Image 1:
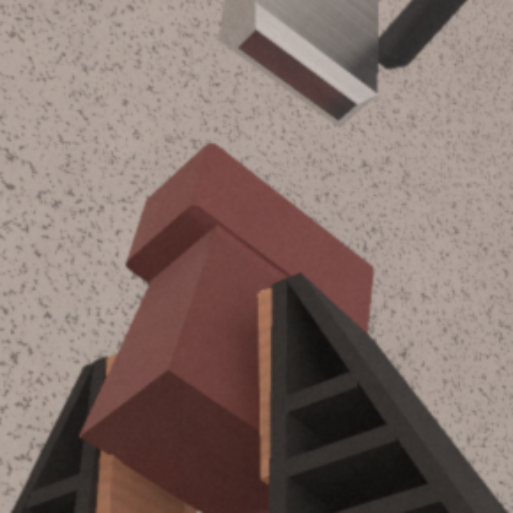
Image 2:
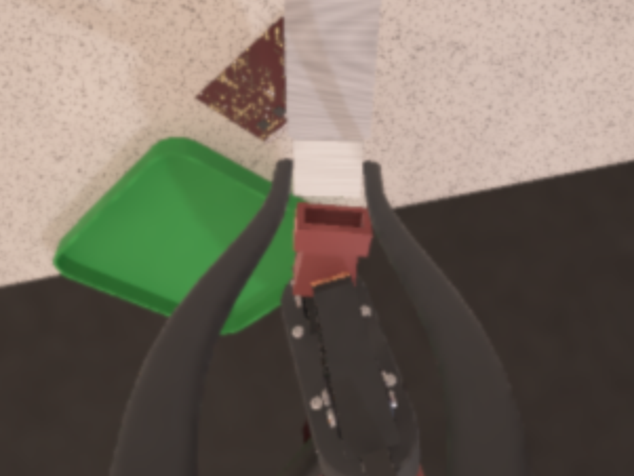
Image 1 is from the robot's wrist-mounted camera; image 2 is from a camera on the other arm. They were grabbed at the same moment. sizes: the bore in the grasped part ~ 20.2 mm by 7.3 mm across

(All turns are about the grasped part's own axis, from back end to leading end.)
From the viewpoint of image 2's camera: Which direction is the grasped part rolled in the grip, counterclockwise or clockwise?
clockwise
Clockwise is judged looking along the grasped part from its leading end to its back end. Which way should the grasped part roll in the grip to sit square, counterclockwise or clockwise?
counterclockwise
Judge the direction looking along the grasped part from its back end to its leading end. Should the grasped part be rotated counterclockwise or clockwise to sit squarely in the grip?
clockwise
